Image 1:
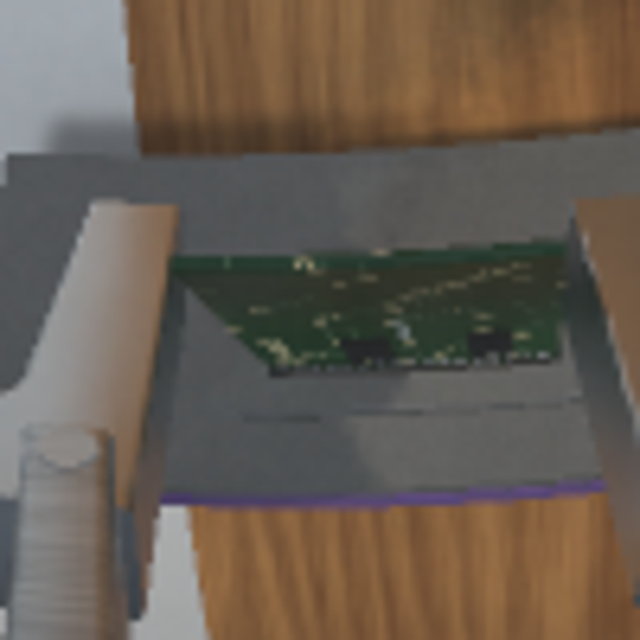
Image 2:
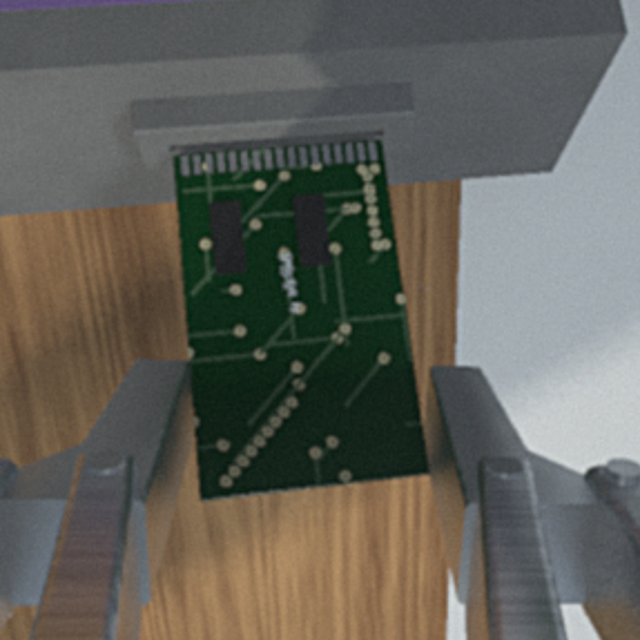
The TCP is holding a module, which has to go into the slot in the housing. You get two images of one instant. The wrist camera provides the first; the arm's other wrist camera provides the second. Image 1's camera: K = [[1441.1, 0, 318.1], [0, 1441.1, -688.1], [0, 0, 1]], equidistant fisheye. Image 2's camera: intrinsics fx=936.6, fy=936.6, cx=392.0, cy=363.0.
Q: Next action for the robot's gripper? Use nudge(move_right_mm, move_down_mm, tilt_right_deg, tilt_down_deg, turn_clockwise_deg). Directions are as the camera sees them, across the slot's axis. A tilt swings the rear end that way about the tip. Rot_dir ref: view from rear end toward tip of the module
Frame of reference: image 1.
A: nudge(0.0, 0.1, 0, 0, 0)
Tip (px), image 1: [413, 360]
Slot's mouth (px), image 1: [414, 362]
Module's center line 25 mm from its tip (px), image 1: [397, 326]
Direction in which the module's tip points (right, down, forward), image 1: [0.13, 0.77, 0.62]
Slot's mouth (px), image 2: [277, 141]
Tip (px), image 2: [278, 148]
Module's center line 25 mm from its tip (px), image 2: [293, 284]
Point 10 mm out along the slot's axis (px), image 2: [283, 194]
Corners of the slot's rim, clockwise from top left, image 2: [169, 146], [383, 131], [382, 137], [171, 152]
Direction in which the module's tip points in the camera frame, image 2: [-0.13, -0.96, 0.26]
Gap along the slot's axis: 1.3 mm
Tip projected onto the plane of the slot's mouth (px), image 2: [278, 142]
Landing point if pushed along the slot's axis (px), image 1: [414, 361]
